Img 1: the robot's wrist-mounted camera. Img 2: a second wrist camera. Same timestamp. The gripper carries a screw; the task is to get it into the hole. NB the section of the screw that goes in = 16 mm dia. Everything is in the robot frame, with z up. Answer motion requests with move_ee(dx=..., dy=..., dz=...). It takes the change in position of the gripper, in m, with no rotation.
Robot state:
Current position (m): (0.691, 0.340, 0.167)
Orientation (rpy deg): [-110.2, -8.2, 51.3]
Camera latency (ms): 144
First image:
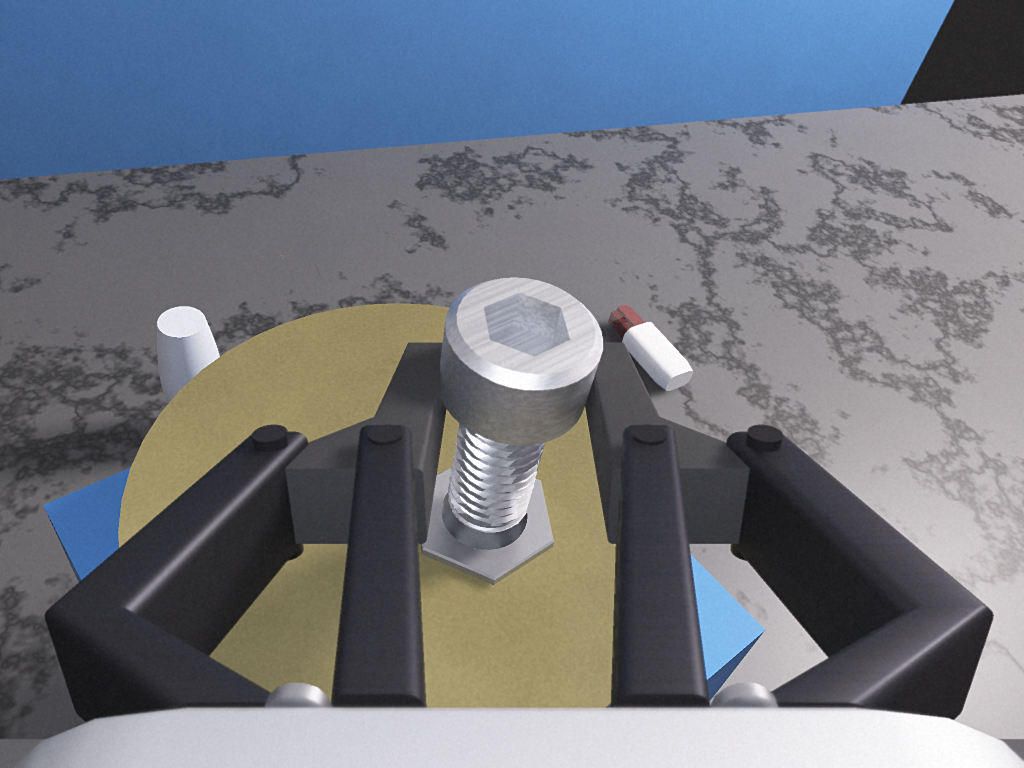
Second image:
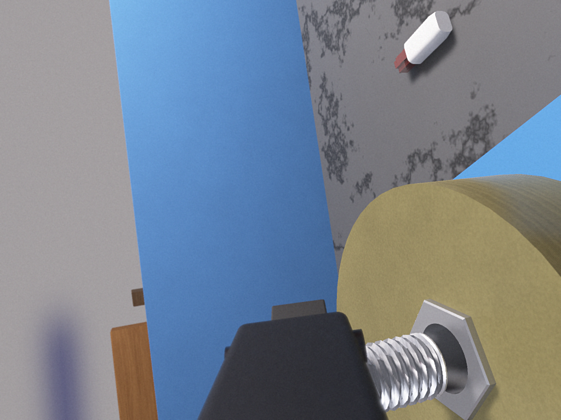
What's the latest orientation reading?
[-110.2, -8.2, 51.3]

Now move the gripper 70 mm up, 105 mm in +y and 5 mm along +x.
move_ee(dx=0.005, dy=0.105, dz=0.070)

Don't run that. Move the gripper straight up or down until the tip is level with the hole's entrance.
move_ee(dx=0.000, dy=0.000, dz=-0.005)
